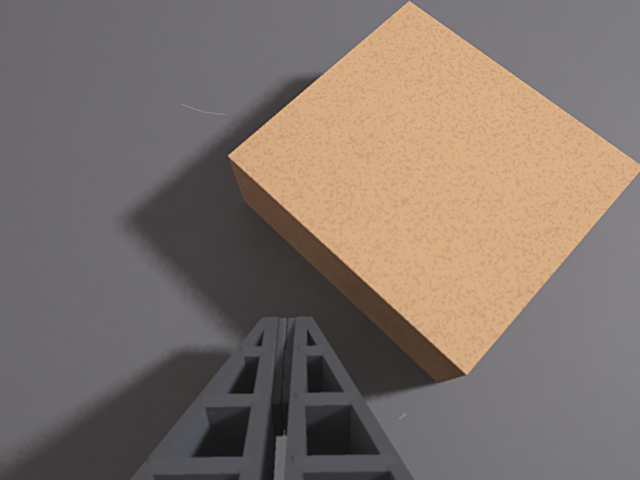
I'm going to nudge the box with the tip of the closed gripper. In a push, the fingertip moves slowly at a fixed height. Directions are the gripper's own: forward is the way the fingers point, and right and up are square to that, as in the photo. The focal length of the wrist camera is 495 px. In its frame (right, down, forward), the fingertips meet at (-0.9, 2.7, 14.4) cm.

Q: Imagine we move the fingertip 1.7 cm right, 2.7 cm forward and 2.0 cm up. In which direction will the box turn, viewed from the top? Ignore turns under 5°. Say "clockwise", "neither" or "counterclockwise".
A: clockwise

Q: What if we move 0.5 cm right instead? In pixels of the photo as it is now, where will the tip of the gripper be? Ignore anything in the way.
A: (306, 333)

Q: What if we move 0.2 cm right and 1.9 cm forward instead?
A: (298, 292)

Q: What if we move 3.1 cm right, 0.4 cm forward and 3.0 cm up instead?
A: (400, 239)
